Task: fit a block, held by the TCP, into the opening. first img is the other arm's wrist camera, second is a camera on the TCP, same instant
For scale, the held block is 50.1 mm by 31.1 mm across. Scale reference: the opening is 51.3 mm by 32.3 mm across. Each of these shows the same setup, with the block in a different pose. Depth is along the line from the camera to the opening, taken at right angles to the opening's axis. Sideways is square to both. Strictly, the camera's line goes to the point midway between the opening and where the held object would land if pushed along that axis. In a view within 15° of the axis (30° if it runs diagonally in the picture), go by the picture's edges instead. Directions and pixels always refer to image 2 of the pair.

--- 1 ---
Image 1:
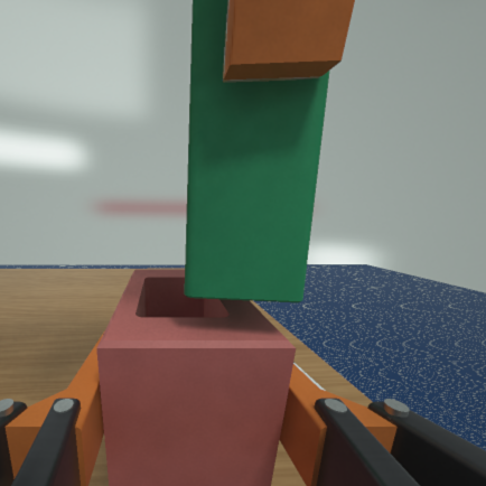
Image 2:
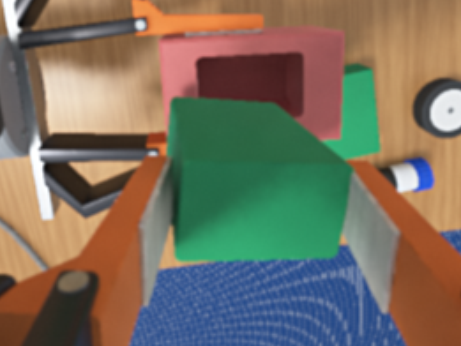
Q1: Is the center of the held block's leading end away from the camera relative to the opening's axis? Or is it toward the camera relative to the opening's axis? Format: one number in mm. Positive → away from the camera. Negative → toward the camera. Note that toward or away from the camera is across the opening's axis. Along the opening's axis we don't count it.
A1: 12.7
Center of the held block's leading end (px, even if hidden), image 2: (222, 131)
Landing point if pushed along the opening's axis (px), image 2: (221, 126)
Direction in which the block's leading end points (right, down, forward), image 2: [-0.19, -0.25, 0.95]

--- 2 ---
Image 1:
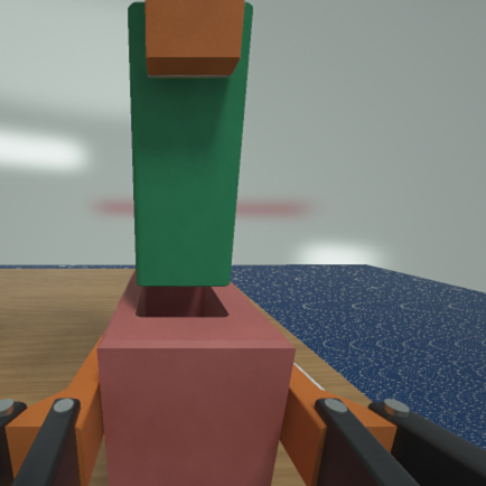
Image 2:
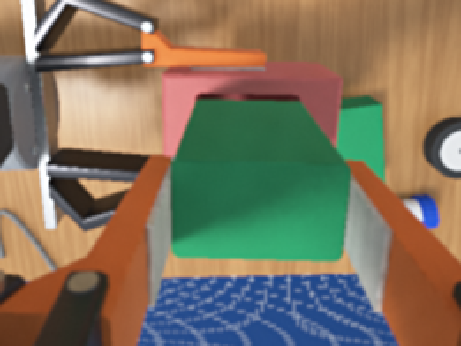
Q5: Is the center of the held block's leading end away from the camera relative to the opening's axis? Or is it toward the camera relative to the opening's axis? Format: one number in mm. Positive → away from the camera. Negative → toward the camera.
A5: 0.0
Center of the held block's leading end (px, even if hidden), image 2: (247, 132)
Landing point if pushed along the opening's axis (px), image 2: (247, 125)
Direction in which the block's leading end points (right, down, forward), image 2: [0.01, -0.24, 0.97]

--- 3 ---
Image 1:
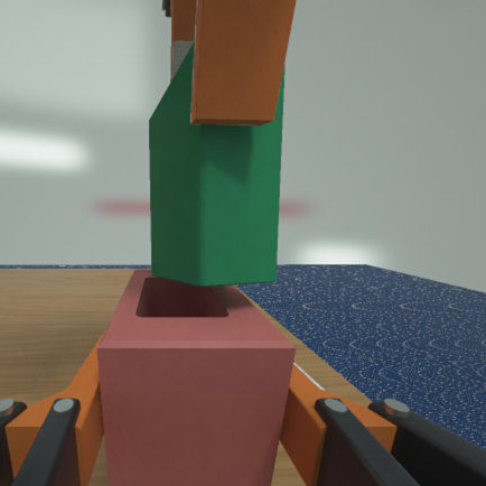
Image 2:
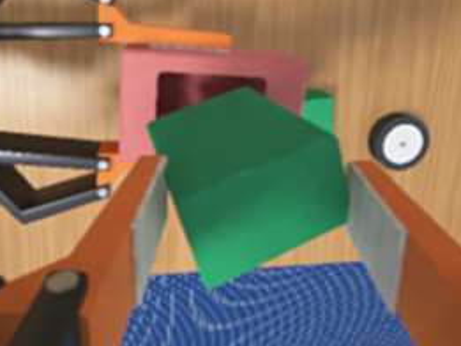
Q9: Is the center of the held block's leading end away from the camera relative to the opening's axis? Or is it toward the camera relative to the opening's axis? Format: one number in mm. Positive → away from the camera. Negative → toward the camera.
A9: 9.4
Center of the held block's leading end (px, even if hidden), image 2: (207, 133)
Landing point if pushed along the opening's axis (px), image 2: (206, 129)
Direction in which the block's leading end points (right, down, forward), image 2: [-0.30, -0.23, 0.92]
